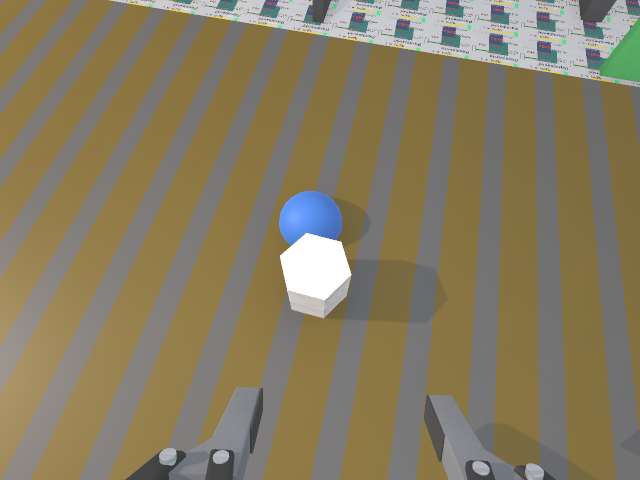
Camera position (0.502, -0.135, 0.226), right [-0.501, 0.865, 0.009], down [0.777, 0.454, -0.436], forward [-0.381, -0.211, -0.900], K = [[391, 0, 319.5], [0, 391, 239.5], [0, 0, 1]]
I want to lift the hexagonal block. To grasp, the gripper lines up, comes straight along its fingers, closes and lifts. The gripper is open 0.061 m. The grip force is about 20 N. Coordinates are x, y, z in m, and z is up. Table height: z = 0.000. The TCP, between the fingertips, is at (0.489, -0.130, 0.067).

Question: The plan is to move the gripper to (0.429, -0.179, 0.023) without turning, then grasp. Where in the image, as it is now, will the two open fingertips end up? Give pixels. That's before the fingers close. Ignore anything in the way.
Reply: (260, 258) and (369, 263)

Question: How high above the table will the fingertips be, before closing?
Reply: 0.023 m

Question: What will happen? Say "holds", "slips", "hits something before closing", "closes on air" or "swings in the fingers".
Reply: holds
